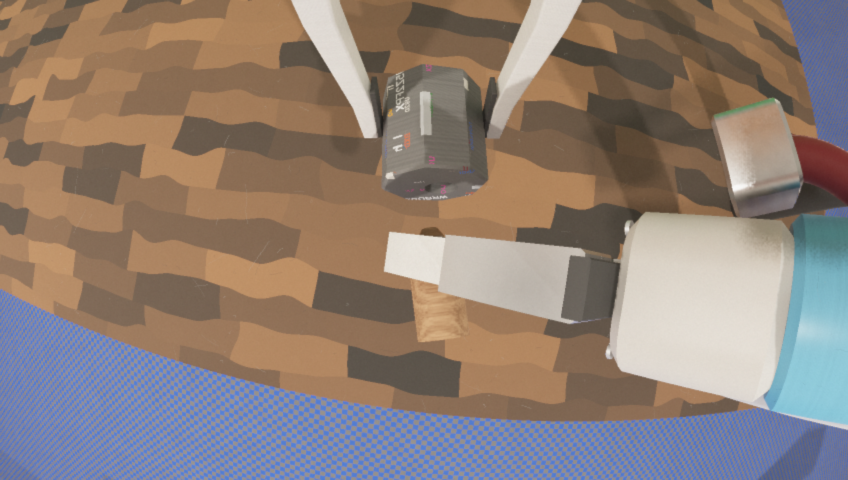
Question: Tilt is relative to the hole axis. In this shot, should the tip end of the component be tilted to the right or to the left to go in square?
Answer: It should be tilted to the right.
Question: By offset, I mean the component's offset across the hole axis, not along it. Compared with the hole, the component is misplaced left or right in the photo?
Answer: Left
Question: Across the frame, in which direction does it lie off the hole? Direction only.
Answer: left
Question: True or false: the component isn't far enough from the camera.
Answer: False
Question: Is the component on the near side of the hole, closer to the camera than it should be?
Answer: No
